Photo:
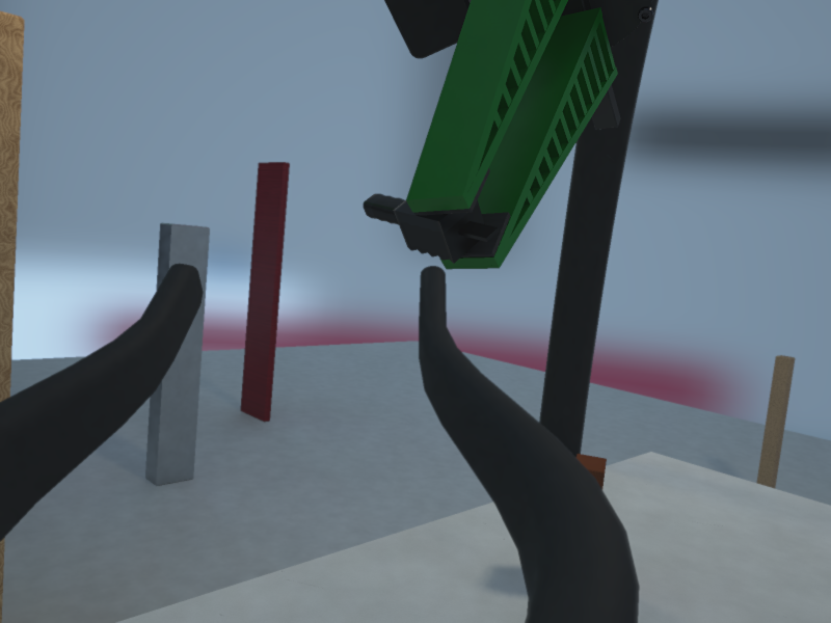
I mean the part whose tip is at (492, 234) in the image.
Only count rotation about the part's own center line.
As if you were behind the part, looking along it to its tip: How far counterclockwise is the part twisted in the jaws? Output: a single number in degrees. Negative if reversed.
10.4
